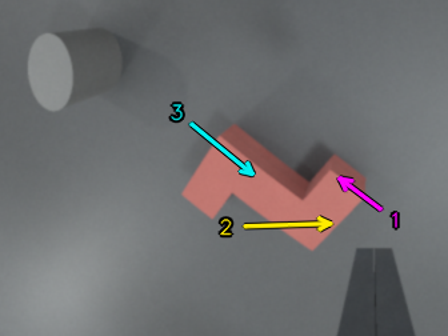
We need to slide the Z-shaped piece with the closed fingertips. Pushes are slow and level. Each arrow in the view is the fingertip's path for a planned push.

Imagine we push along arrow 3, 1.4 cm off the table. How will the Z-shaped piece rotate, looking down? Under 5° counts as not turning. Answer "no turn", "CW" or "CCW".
no turn
